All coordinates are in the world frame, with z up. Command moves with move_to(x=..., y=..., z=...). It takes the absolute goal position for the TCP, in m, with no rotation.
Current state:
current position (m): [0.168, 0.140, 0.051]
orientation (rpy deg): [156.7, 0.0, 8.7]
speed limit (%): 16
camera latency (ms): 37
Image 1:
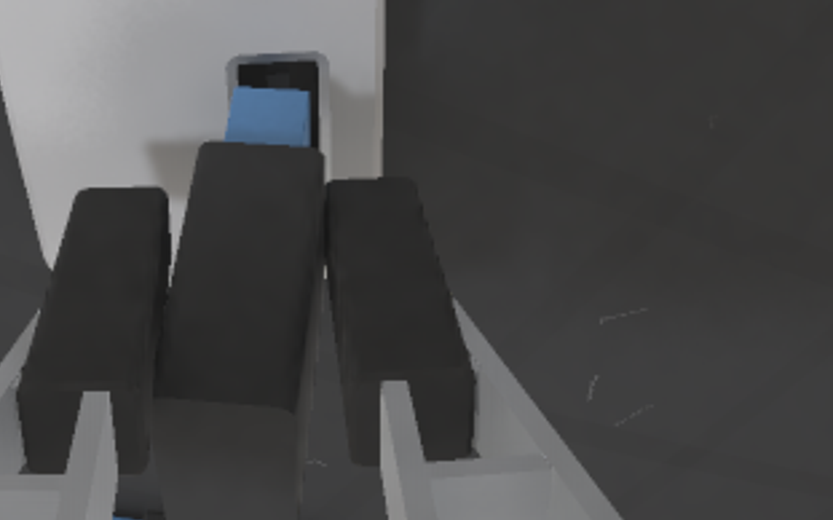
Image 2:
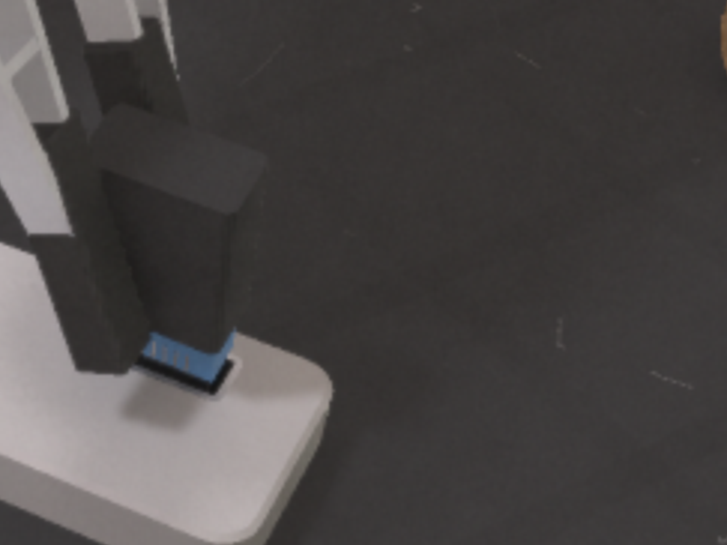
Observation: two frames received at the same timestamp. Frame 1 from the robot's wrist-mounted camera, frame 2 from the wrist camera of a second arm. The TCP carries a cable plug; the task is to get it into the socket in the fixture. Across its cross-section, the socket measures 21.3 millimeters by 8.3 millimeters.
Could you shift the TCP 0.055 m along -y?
move_to(x=0.168, y=0.085, z=0.051)
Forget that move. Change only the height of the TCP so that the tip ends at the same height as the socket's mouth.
move_to(x=0.168, y=0.140, z=0.047)
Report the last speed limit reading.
16%
